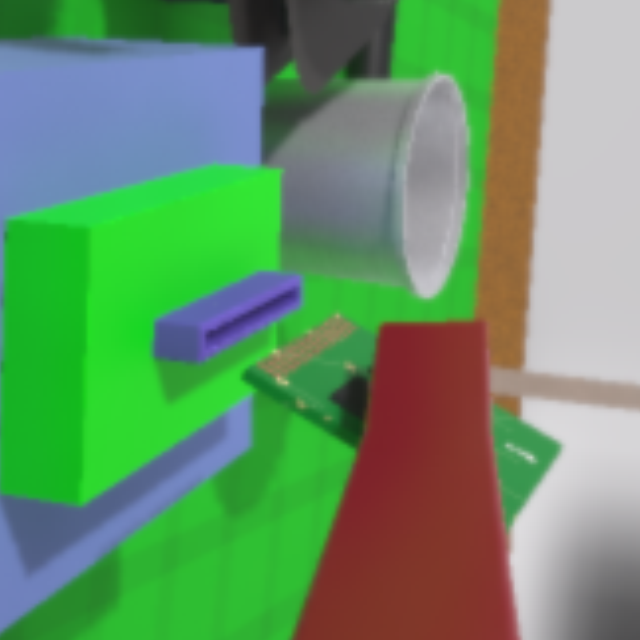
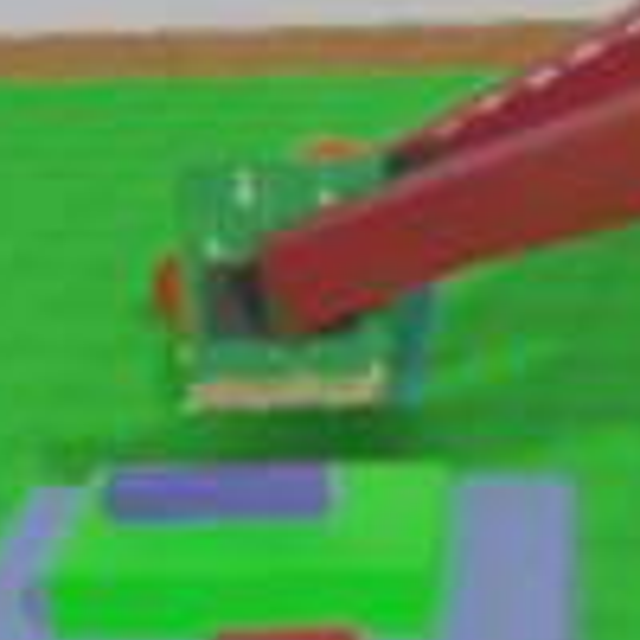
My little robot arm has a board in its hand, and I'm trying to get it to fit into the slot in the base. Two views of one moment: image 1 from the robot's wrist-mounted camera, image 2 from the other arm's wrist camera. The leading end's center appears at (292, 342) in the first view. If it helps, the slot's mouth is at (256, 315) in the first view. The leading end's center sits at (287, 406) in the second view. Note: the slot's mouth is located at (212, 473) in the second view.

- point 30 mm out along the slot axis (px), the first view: (460, 338)
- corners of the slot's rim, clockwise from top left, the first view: (207, 333), (300, 285), (299, 300), (206, 351)
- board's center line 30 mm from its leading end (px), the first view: (492, 462)
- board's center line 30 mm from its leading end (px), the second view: (280, 202)
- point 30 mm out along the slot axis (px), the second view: (187, 286)
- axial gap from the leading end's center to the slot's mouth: 10.7 mm
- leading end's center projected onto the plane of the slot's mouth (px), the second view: (294, 472)
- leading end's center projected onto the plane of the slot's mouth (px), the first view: (217, 334)

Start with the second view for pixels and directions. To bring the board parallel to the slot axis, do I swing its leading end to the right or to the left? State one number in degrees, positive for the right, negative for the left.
5

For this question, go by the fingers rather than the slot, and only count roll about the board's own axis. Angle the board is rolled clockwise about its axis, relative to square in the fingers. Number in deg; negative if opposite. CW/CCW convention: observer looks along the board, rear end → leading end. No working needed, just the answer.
16

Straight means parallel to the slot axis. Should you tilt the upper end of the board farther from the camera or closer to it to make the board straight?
closer

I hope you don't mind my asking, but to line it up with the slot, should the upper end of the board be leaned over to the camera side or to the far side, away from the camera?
Camera side

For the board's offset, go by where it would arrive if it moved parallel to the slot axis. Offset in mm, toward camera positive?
3.2 mm

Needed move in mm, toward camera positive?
-3.2 mm

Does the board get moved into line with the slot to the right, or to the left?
left
